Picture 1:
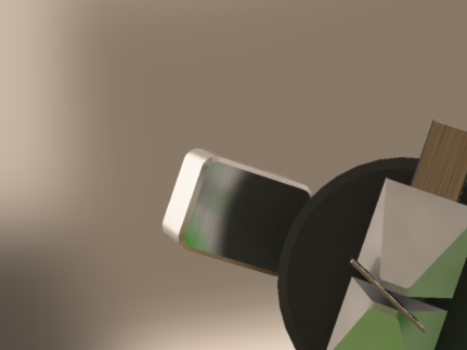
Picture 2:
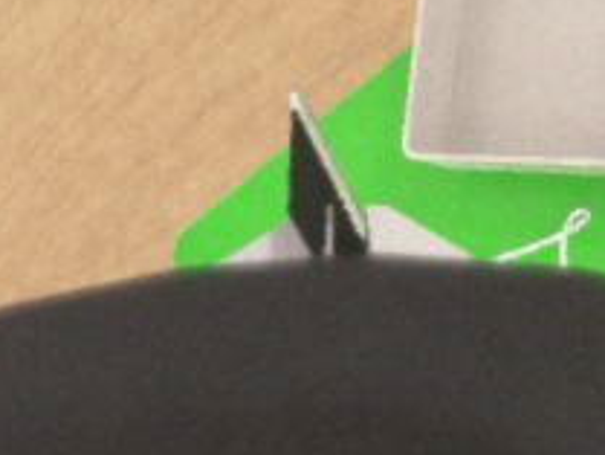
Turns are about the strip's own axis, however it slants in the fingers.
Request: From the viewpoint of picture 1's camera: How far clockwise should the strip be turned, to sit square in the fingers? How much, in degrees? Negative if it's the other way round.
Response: -24.8

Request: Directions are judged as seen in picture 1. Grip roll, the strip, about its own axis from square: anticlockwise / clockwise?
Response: Clockwise

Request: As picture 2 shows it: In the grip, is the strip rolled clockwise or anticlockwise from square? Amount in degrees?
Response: 24.8° anticlockwise

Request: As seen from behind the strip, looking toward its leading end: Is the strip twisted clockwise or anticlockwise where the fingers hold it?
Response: Anticlockwise
